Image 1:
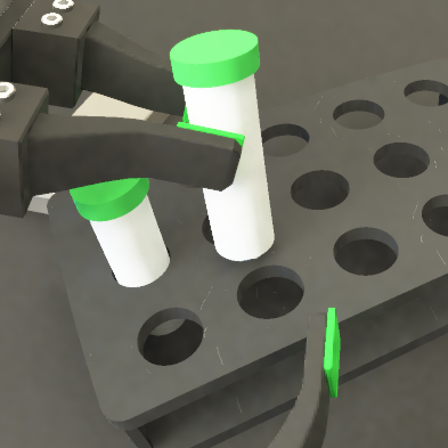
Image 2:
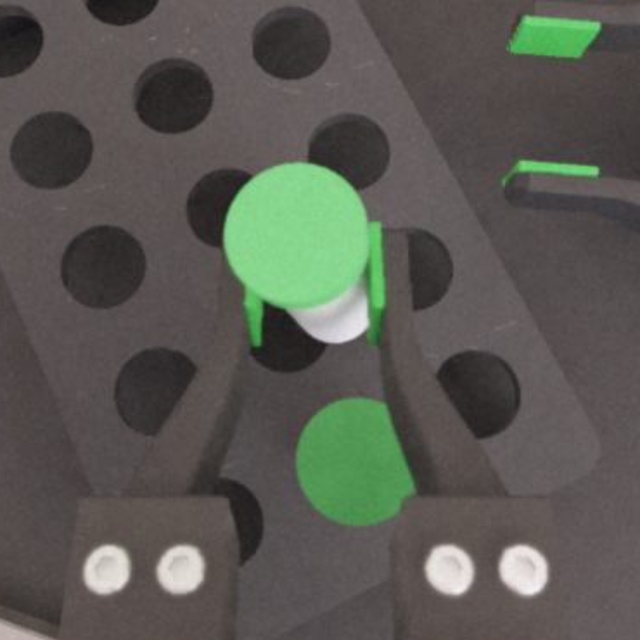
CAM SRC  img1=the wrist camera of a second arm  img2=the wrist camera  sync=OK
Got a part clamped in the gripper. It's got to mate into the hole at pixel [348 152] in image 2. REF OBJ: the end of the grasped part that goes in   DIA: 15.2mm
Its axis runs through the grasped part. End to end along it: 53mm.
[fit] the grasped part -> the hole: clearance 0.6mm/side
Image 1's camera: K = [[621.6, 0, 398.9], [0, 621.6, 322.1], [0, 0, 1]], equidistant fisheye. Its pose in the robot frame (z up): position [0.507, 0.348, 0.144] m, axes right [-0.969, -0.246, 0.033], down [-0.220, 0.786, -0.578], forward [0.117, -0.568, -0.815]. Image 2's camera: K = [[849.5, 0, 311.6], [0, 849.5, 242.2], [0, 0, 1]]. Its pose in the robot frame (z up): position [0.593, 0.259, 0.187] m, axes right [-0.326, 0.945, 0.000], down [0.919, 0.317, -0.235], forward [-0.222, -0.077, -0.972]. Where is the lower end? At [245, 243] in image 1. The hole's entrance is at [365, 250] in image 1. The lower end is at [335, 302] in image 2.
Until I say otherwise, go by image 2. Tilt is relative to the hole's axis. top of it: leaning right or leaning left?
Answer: left
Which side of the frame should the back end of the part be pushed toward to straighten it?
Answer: Right
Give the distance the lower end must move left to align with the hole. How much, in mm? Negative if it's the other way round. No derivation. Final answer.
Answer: -3
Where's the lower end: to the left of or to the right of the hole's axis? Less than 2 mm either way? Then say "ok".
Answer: Left
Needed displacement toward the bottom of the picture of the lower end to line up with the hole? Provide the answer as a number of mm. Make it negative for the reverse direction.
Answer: -30
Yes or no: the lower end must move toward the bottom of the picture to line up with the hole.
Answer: No
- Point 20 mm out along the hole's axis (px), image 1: [365, 191]
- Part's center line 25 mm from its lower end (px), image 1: [230, 160]
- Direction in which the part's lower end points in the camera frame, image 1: [-0.03, 0.67, 0.74]
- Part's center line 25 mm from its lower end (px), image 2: [320, 276]
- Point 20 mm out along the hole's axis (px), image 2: [353, 113]
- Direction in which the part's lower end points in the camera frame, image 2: [0.12, 0.24, 0.96]
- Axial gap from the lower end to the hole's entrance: 2 mm
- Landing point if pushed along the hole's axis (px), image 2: [335, 304]
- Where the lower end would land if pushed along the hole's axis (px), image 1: [246, 248]
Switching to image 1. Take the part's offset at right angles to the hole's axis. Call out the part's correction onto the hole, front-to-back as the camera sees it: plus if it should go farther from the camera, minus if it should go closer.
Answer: -6 mm
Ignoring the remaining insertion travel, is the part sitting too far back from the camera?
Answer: Yes.
